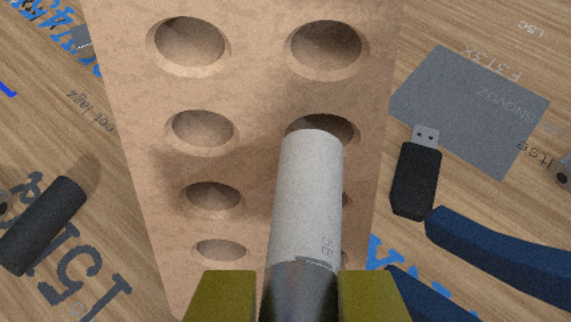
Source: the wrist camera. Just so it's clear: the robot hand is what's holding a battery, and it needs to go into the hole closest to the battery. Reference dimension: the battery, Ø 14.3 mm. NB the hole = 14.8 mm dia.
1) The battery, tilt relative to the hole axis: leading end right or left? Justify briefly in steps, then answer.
Leading end at (312, 147)
30 mm back along its center line: (301, 283)
If it were straight, that would be at (309, 284)
The difference has a component of 8.1 px left
At about 5.35 px/mm, that's 8.1 / 5.35 = 1.5 mm
Its rear end leans asin(1.5 / 30) = 3° that way, so its leading end points right
=> Right
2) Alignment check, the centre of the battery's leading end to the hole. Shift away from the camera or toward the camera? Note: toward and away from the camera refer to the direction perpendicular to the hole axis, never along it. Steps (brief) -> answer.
Leading end at (312, 147), hole at (322, 138)
Gap along the axis ≈ 3.7 mm
Pushed straight in, it lands at (312, 133)
Its miss has a component of 4.1 px toward the camera
Scale that way ≈ 2.66 px/mm
Offset = 4.1 / 2.66 = 1.5 mm
=> Away
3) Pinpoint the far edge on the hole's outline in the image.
(322, 156)
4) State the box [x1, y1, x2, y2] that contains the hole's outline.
[291, 117, 354, 156]
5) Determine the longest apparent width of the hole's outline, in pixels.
63
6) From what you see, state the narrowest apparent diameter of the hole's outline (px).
39
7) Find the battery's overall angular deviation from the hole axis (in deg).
3
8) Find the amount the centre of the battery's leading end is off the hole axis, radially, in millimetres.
2.8
